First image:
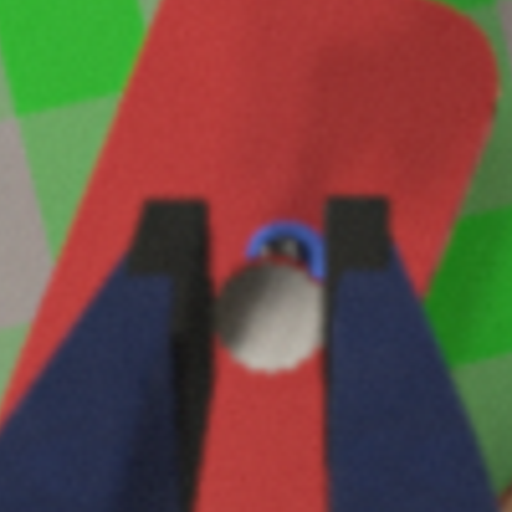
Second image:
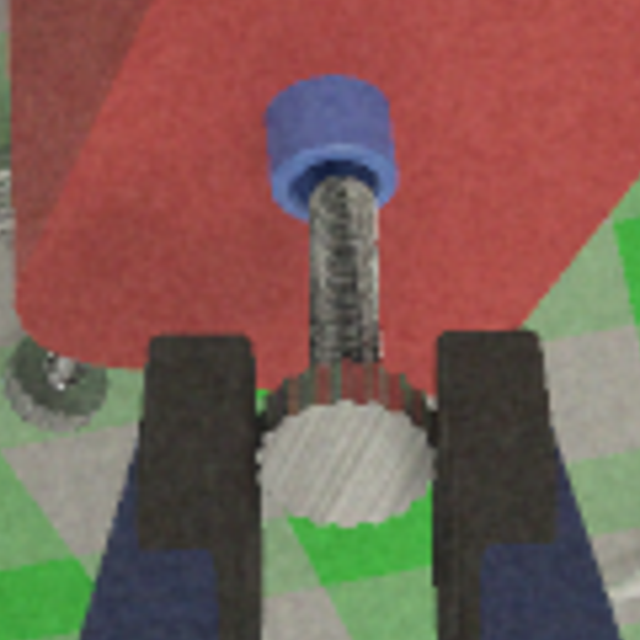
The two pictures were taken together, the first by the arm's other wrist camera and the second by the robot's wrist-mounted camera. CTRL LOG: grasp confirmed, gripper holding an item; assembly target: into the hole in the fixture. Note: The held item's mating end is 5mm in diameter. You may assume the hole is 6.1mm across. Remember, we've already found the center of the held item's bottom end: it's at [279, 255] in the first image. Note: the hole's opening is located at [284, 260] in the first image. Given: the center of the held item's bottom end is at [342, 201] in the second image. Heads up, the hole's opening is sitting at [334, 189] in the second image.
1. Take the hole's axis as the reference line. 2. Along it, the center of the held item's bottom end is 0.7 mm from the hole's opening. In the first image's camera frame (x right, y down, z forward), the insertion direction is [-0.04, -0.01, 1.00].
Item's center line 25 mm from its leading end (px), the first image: [270, 311]
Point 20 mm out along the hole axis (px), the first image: [263, 262]
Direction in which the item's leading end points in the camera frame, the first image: [-0.12, -0.24, 0.96]
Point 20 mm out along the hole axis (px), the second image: [359, 420]
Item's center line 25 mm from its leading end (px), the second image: [346, 444]
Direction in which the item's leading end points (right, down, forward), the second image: [-0.02, -0.74, 0.68]
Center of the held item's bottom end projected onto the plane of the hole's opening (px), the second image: [341, 193]
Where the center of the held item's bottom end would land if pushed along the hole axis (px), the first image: [280, 255]
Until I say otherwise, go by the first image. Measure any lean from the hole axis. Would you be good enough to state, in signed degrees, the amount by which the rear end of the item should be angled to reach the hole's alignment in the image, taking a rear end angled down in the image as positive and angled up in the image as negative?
-13°
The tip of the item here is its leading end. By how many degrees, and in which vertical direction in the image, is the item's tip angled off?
13° up
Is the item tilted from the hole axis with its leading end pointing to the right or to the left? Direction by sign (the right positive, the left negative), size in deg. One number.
-4
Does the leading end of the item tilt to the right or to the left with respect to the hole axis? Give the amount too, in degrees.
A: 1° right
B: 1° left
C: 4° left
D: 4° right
C
